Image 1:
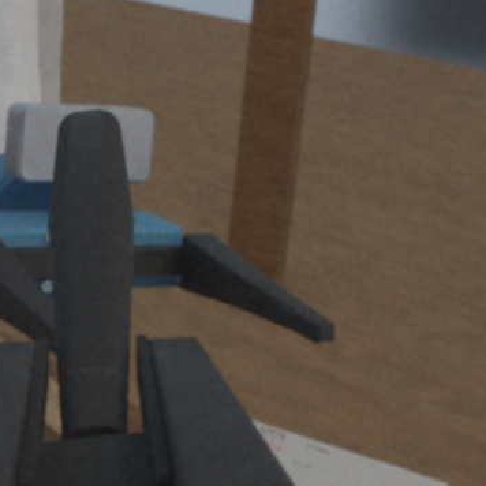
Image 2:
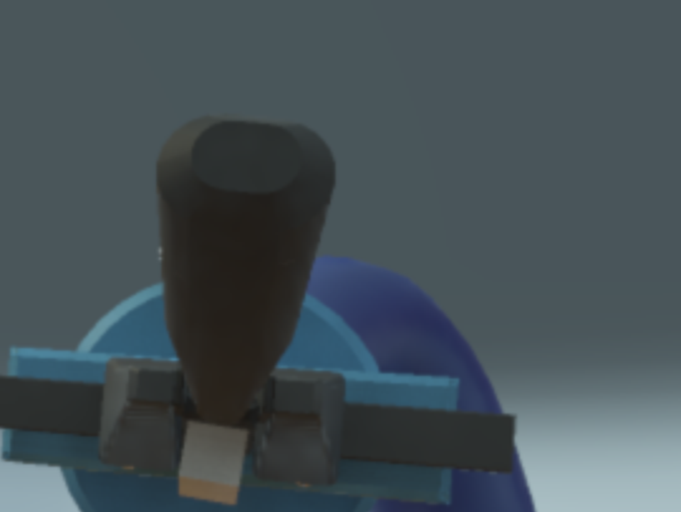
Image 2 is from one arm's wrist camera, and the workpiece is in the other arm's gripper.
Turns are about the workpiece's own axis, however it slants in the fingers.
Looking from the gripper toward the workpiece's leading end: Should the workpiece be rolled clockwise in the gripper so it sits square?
yes
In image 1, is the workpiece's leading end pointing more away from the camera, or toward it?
away
